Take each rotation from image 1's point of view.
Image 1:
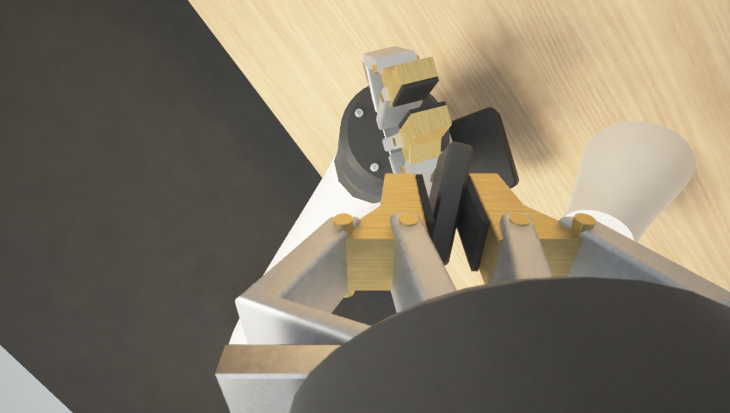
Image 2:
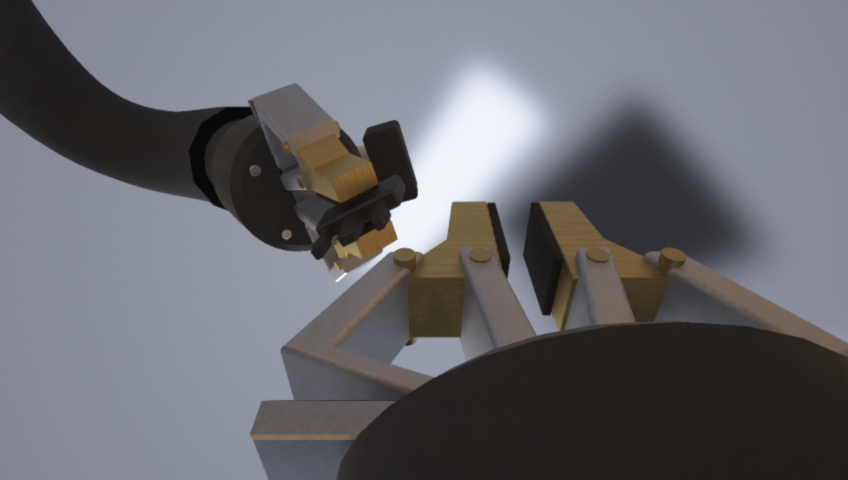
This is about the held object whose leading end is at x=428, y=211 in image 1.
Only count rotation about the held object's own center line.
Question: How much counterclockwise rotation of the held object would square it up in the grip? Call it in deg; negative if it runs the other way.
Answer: +14
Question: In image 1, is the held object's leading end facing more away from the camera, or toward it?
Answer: away
